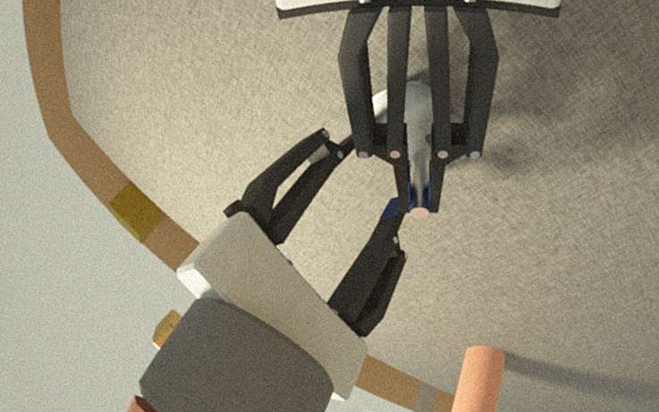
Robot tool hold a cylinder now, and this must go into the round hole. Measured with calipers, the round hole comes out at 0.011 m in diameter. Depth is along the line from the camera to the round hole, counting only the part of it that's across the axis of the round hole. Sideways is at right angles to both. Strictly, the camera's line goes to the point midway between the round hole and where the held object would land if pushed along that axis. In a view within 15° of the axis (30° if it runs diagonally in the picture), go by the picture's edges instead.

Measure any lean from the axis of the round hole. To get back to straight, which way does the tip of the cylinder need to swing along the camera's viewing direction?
Away from the camera

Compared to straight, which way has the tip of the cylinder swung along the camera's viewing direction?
Toward the camera

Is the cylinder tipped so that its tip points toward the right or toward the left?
Its tip points toward the left.

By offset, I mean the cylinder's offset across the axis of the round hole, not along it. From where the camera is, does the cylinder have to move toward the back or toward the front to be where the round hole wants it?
front

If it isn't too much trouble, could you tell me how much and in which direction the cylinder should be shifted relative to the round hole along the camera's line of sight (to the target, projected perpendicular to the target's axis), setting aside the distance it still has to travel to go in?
2.7 mm toward the camera

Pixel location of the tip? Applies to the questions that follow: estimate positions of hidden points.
(419, 151)

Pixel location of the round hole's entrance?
(431, 140)

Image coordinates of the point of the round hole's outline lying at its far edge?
(429, 146)

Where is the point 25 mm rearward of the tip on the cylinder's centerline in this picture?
(419, 179)

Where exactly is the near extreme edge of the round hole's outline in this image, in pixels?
(434, 134)

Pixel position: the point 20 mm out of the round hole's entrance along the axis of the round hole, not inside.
(425, 154)

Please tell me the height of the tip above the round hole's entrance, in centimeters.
1.55

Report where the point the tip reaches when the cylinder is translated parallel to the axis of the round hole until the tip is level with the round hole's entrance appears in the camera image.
(425, 140)
